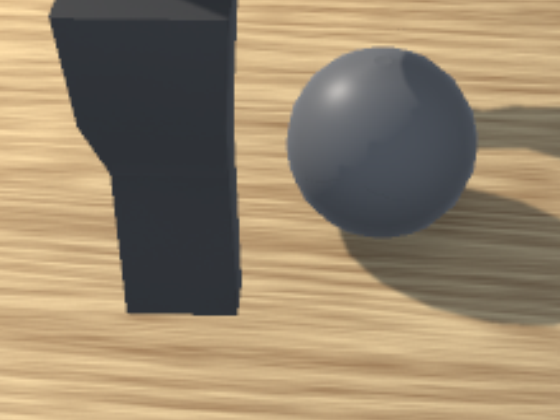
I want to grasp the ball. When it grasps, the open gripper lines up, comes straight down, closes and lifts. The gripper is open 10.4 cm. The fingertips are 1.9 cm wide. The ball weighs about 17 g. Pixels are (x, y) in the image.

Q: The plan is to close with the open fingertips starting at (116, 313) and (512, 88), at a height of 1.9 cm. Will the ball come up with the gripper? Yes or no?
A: Yes
